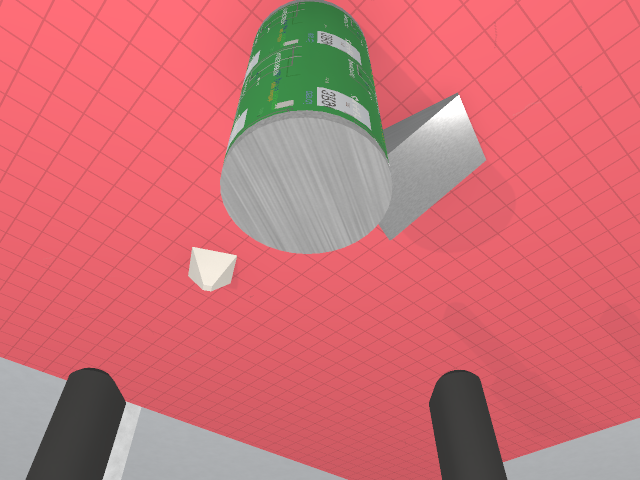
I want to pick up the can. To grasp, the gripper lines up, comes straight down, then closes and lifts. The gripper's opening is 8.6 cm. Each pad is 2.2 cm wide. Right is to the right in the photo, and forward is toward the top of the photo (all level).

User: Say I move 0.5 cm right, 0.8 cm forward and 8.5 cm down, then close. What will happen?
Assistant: It's held firmly, and lifts cleanly.

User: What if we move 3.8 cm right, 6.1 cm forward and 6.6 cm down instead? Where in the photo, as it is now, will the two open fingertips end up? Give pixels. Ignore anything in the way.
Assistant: (261, 68) and (558, 72)

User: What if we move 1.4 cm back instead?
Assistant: (135, 409) and (423, 411)

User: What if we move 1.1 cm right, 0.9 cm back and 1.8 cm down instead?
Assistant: (182, 347) and (451, 348)

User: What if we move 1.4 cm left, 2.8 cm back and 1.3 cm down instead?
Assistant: (115, 390) and (369, 392)
